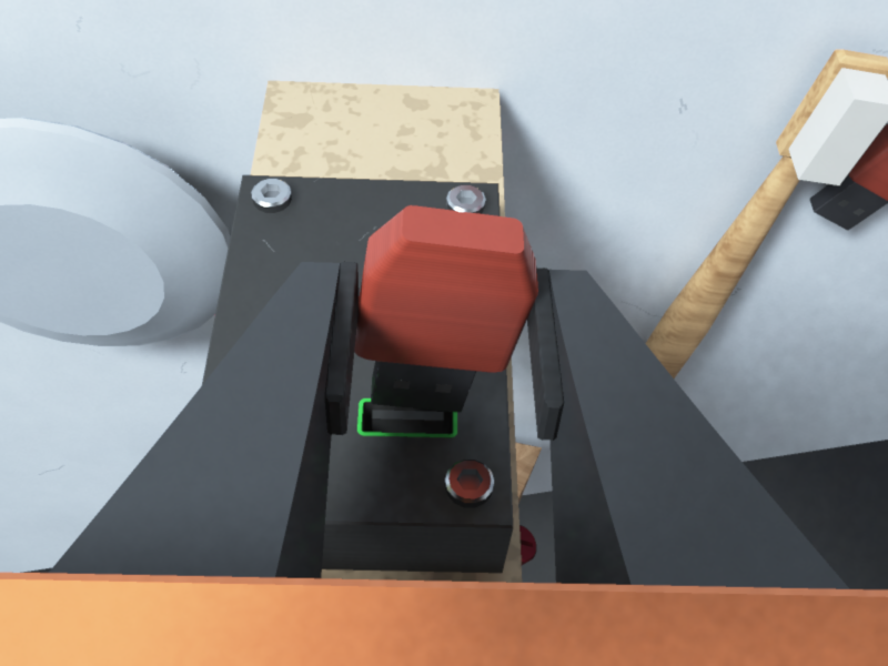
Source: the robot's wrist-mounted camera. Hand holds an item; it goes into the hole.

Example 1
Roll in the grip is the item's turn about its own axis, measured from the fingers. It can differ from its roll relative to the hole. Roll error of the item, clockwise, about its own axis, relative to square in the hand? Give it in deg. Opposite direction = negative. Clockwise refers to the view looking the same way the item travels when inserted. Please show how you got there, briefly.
Across its tip, its midline runs from (371,390) to (461,399)
Square in the fingers, that would run from (371,390) to (461,399)
So it's rolled about 0°
Final answer: 0
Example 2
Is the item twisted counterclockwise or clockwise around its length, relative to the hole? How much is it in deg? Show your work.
Across its tip, its midline runs from (371,390) to (461,399)
Matched to the hole, that would run from (371,390) to (461,399)
So it's rolled about 0°
Final answer: 0°
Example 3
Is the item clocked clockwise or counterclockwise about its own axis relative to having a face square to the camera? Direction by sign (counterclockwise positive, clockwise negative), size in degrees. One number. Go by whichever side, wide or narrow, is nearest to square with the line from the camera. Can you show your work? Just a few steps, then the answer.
Across its tip, its midline runs from (371,390) to (461,399)
Square to the camera, that would run from (372,382) to (460,407)
So it's rolled about 12° counterclockwise
Final answer: 12
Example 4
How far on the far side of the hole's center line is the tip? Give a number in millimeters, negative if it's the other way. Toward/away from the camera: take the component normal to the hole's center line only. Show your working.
Tip at (416,394), hole at (407,417)
Gap along the axis ≈ 3.7 mm
Pushed straight in, it lands at (416,409)
Its miss has a component of 8.9 px away from the camera
Scale that way ≈ 6.44 px/mm
Offset = 8.9 / 6.44 = 1.4 mm
Final answer: 1.4
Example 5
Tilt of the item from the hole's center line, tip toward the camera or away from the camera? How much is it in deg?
0°
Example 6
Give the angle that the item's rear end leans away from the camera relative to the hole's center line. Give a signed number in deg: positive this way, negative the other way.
0
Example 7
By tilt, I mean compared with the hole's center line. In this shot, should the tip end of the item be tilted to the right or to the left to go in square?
It should be tilted to the right.
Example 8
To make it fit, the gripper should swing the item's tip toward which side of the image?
Right
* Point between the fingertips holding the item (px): (443,282)
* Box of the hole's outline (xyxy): [360, 401, 453, 434]
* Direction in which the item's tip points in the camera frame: [-0.17, 0.58, 0.80]
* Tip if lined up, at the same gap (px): (408,403)
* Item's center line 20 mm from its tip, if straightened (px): (419,301)
